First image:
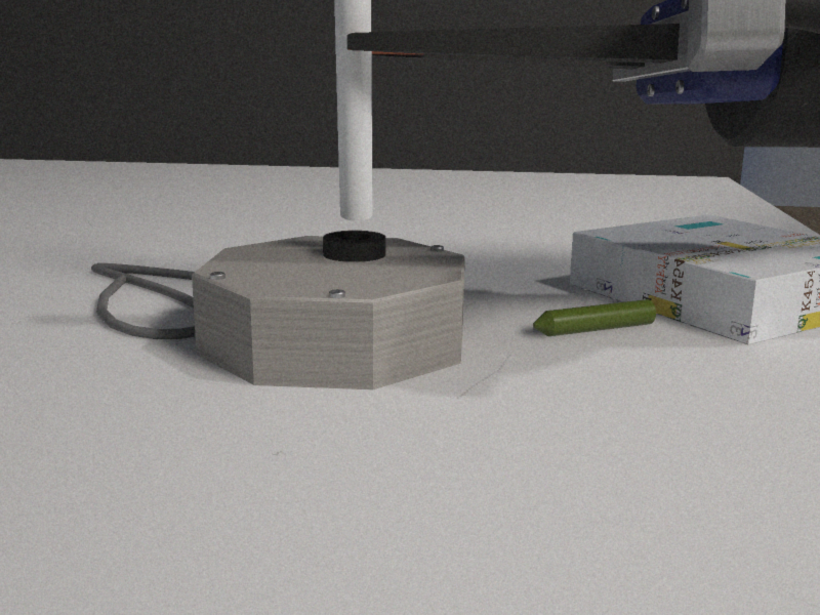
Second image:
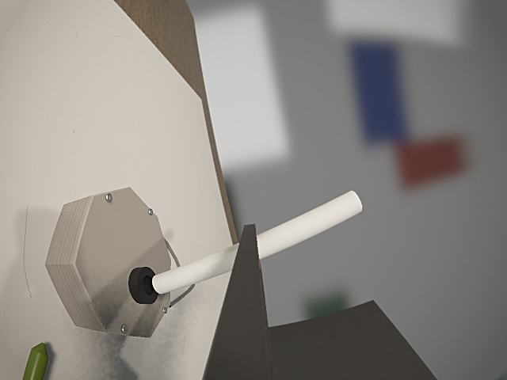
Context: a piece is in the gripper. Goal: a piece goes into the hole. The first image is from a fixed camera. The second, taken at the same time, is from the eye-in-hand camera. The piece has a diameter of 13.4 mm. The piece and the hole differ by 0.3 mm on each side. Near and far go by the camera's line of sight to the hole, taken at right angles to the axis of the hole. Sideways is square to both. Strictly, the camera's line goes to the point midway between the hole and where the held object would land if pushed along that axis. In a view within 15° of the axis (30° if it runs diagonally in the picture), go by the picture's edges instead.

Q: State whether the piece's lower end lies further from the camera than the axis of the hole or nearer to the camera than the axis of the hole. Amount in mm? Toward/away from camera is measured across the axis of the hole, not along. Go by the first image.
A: Nearer, 1 mm
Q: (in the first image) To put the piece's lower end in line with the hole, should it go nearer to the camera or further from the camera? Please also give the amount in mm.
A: Further, 1 mm
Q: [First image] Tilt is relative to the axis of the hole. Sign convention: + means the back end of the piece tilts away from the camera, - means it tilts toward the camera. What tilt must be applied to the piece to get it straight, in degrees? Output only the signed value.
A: +14
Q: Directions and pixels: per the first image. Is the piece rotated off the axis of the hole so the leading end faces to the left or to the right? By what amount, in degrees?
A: Right, 1 deg
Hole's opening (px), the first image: (354, 236)
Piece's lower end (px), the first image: (356, 214)
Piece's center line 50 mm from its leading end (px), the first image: (354, 96)
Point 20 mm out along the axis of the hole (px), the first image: (354, 189)
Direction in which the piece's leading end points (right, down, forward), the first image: [-0.01, 0.87, 0.50]
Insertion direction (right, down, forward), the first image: [-0.01, 0.96, 0.28]
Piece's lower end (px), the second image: (159, 284)
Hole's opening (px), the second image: (148, 285)
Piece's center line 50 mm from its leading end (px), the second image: (222, 261)
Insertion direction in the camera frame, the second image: [-0.98, 0.21, 0.05]
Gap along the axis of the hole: 10 mm
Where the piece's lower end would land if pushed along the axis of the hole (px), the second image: (147, 285)
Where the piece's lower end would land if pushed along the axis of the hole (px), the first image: (356, 237)
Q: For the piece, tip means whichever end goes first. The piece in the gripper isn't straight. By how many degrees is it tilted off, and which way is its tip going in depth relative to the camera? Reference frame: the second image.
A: 8°, tip away from the camera
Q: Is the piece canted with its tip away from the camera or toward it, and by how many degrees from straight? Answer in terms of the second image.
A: Tip away from the camera, 8°
